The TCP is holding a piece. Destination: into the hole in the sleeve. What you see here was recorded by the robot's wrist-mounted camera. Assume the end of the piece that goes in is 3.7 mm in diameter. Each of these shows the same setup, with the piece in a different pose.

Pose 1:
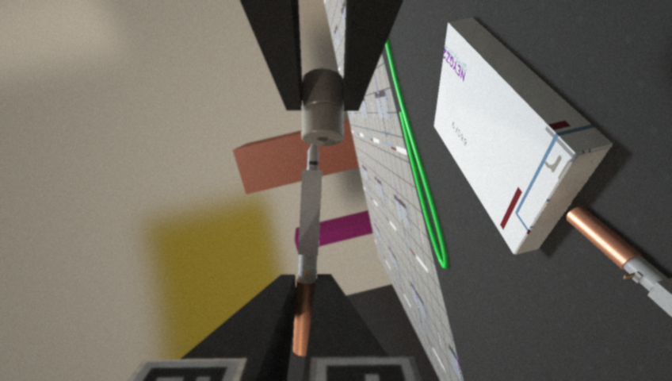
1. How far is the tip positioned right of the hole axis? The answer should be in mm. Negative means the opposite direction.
-3
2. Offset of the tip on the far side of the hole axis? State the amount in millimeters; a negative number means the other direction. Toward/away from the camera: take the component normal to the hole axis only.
-3
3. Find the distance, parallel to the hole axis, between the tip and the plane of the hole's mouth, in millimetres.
3 mm

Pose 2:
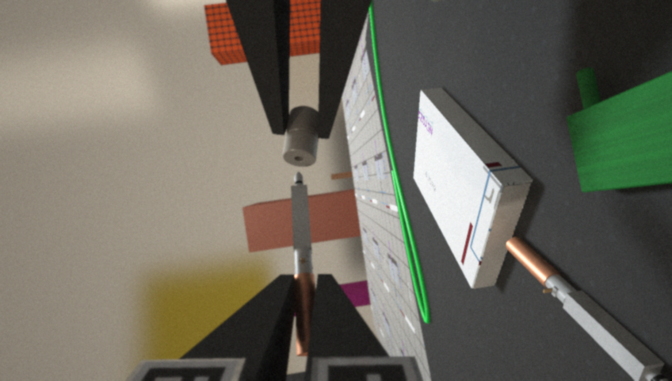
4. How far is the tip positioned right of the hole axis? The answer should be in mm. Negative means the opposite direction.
1
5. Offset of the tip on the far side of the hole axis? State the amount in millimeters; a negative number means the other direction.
4
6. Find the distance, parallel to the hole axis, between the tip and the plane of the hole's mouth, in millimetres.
5 mm

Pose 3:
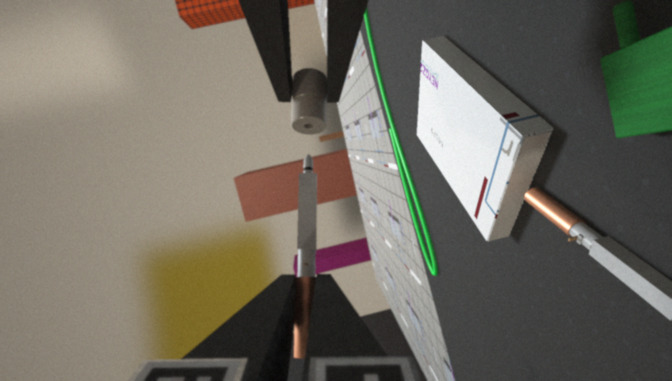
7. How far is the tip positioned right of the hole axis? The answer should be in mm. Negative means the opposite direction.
0
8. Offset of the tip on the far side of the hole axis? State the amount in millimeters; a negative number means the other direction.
0
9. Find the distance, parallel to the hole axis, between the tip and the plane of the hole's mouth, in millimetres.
13 mm

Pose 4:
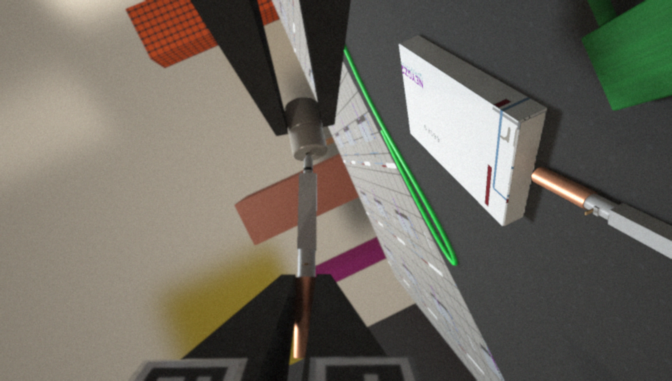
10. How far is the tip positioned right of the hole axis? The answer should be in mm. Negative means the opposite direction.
-1
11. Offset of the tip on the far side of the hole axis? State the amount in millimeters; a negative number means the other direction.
-5
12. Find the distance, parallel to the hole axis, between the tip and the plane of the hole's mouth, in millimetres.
3 mm

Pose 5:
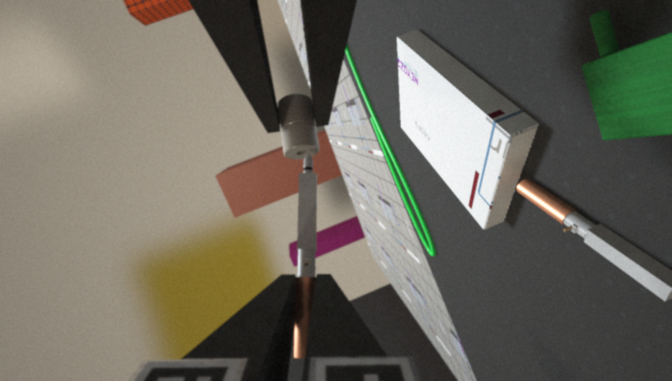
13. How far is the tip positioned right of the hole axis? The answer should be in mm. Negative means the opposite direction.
3
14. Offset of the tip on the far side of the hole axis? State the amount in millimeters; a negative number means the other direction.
-3
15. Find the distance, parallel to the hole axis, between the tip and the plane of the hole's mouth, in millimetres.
3 mm

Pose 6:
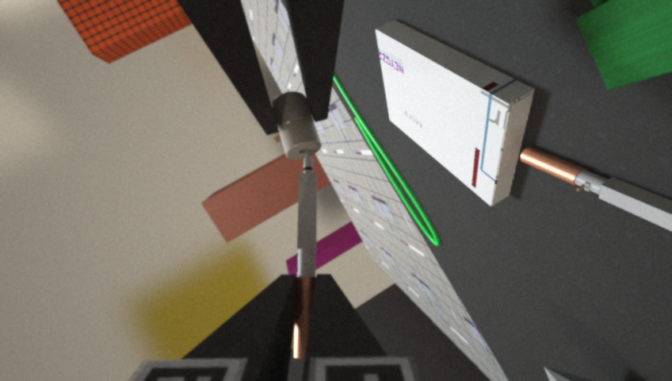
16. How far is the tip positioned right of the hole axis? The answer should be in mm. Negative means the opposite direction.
1
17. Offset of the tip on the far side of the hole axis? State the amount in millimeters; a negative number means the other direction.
1
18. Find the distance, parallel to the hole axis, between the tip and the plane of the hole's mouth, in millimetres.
2 mm

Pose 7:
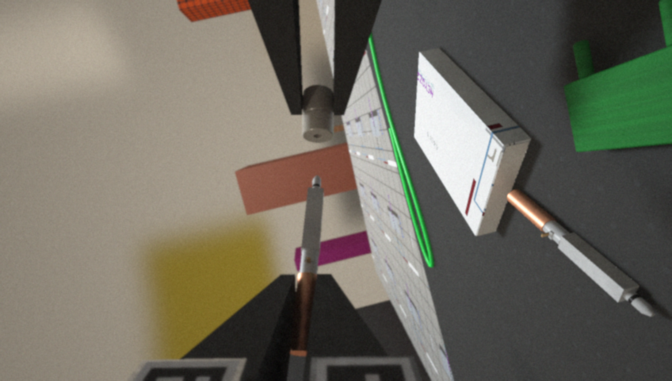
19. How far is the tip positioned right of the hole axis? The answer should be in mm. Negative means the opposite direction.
0
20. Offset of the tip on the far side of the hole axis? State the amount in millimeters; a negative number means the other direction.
-1
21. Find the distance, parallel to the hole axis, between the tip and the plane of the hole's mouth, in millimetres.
20 mm

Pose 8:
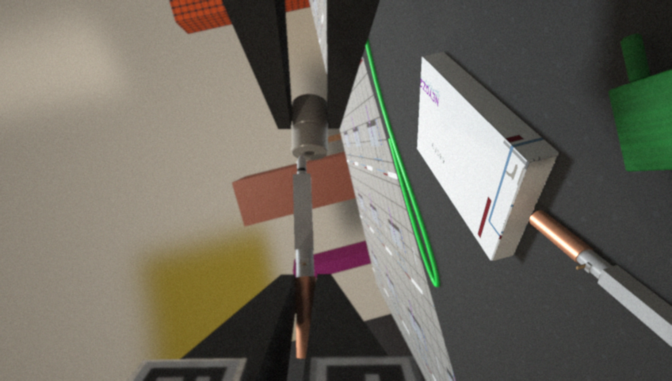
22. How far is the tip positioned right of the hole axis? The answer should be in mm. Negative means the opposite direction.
-3
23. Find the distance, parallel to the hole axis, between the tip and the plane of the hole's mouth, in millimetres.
1 mm
